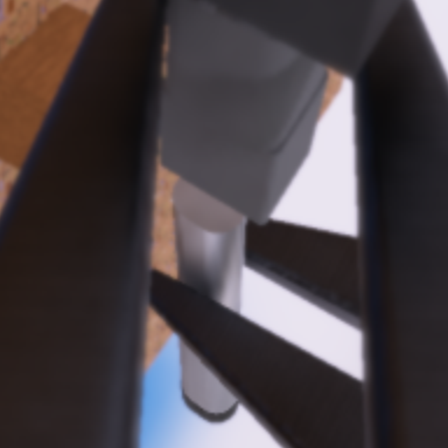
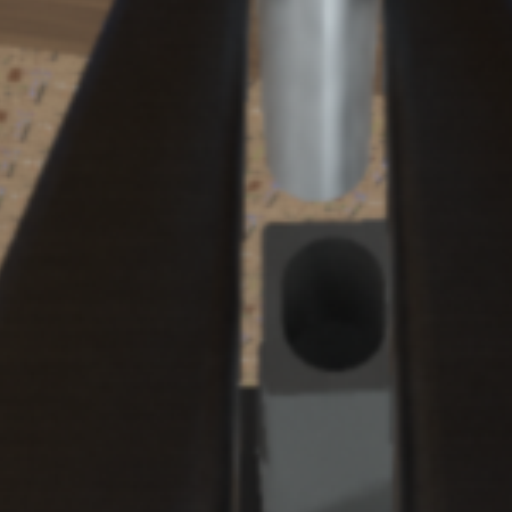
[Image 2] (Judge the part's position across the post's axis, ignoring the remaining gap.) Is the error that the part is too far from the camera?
No
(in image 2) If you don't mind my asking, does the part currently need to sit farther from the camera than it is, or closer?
farther
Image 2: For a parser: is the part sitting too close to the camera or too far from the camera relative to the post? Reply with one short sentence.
It is too close to the camera.
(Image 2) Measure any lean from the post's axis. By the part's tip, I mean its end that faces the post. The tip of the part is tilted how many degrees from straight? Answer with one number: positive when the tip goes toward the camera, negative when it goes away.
-3°
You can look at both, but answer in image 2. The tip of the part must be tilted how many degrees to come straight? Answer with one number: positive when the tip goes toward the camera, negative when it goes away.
+3°
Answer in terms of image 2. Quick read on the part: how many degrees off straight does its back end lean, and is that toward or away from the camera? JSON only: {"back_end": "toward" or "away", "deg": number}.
{"back_end": "toward", "deg": 3}
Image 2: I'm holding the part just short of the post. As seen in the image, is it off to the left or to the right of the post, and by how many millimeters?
To the right, 1.9 mm
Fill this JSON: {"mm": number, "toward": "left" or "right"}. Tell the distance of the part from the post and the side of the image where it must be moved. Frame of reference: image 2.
{"mm": 1.9, "toward": "left"}
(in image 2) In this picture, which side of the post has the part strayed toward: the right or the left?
It has strayed toward the right.
